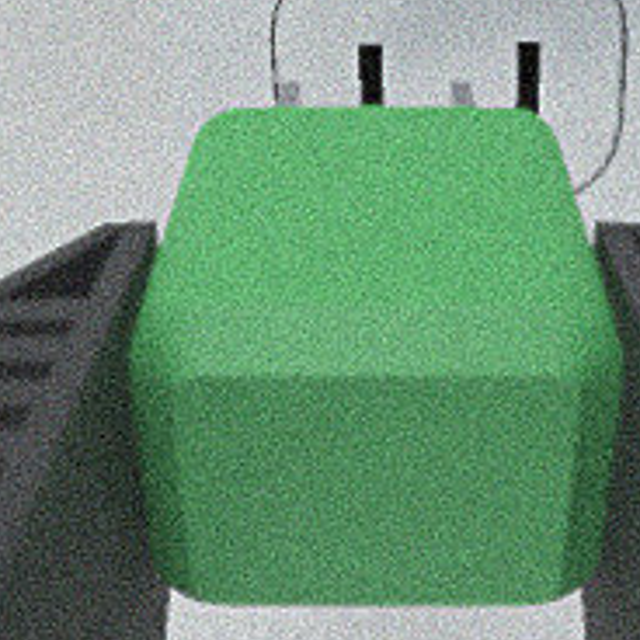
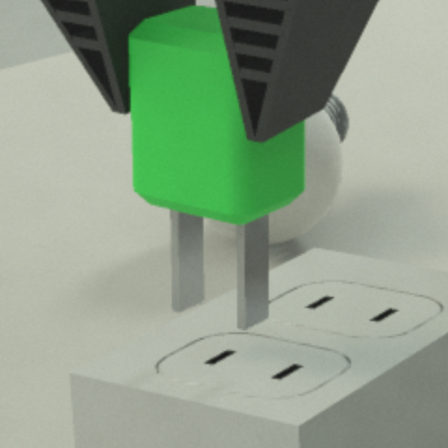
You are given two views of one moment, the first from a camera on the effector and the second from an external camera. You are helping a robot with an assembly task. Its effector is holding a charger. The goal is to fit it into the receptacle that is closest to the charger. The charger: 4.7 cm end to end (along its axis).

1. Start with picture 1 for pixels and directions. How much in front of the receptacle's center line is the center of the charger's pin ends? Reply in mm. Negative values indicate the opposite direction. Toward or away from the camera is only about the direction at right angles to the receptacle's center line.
0
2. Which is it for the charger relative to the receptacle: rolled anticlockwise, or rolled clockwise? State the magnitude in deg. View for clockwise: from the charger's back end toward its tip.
1.7° clockwise
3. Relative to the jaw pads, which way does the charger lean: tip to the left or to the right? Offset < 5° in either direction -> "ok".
ok
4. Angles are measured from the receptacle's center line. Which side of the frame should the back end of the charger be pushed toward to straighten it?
Left
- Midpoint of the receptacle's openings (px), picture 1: (449, 81)
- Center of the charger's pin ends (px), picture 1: (375, 117)
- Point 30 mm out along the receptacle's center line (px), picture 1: (456, 253)
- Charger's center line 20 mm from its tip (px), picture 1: (375, 234)
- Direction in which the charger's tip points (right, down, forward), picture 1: [0.00, -0.57, 0.82]
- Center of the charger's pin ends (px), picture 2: (220, 316)
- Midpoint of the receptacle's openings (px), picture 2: (253, 364)
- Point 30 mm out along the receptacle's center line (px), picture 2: (246, 179)
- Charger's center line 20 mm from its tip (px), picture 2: (219, 193)
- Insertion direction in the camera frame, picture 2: [0.02, 0.93, 0.37]
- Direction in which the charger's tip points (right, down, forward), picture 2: [-0.02, 0.92, 0.38]
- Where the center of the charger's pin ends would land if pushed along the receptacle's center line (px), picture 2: (222, 358)
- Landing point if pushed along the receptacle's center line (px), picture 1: (378, 84)
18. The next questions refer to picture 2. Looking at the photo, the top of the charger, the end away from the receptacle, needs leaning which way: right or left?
left
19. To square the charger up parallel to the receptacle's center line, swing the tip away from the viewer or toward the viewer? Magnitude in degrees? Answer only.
1.0° toward
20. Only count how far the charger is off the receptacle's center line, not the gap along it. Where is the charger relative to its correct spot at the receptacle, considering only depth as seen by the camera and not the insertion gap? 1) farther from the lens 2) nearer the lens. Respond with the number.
1
